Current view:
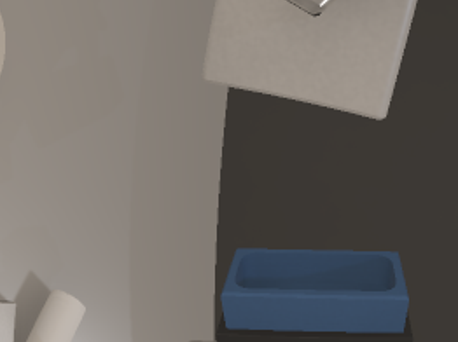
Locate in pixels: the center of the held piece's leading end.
(294, 95)

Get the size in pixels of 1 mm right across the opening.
6.1

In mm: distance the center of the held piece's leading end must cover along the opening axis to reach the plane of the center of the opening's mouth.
29.3 mm

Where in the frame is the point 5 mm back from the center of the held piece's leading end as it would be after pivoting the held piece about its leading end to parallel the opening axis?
(294, 58)

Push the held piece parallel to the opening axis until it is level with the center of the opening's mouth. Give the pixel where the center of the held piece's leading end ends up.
(297, 280)

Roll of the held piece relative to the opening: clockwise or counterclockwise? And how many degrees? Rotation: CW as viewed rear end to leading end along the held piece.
clockwise, 6.9°

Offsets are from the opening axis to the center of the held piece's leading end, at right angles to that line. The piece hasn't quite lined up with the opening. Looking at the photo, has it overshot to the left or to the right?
It has overshot to the left.

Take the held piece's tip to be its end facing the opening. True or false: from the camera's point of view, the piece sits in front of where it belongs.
True

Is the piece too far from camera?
No

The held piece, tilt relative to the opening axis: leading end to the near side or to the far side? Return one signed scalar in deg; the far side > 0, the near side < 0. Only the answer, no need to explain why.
-5.2

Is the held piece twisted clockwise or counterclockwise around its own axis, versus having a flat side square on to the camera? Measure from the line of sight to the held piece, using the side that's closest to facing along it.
clockwise

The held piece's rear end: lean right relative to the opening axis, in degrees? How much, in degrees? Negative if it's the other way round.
11.8

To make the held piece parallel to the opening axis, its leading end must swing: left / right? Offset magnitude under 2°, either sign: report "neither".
right
